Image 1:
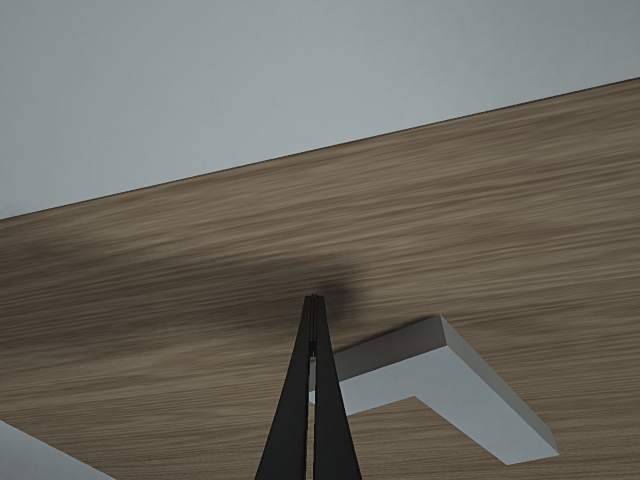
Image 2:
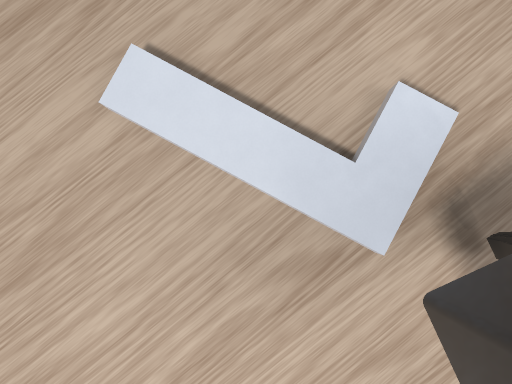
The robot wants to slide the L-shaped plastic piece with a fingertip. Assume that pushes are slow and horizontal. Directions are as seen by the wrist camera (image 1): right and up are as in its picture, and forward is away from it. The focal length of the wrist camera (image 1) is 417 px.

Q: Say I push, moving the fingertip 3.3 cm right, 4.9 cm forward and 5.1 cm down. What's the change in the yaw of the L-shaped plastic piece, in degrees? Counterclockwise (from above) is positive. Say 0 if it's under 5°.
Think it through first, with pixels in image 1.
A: The push goes from (314, 302) to (388, 395).
In image 1, it goes mostly down.
The center of mass is at (453, 399).
The push's line passes left of the center of mass.
Pushing down, left of the center of mass, turns it counterclockwise.
Answer: 13

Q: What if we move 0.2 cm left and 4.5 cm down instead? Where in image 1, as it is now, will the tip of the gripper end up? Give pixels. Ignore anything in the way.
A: (308, 433)

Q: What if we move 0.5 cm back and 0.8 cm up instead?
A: (314, 279)
